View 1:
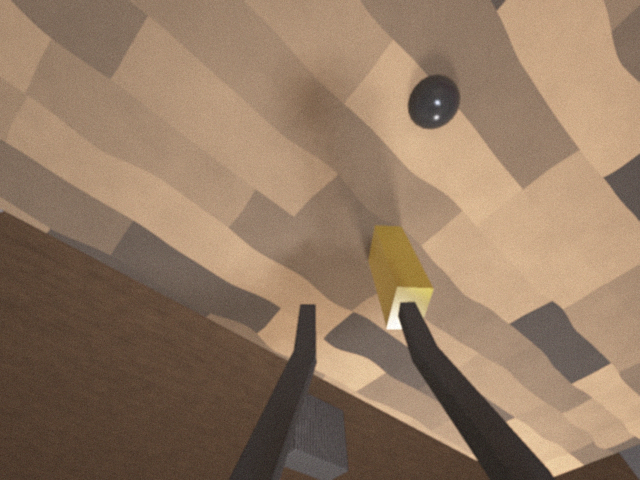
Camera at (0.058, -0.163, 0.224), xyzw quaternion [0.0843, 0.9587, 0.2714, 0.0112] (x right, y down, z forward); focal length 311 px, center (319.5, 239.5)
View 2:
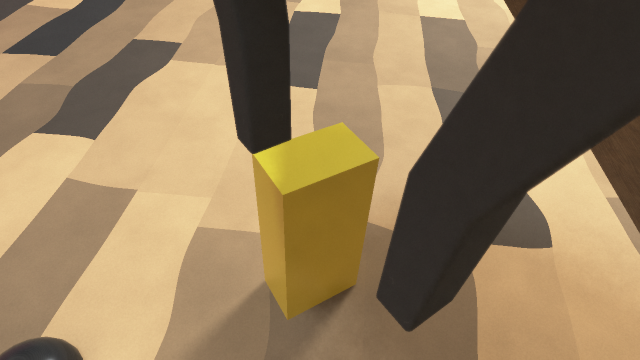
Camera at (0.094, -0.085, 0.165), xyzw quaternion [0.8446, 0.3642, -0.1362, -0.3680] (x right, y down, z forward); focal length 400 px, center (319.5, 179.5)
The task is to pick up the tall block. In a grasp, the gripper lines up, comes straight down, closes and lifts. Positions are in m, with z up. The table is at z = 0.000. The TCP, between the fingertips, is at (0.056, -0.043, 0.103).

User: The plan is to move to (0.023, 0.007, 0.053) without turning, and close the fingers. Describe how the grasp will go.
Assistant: It's held firmly, and lifts cleanly.
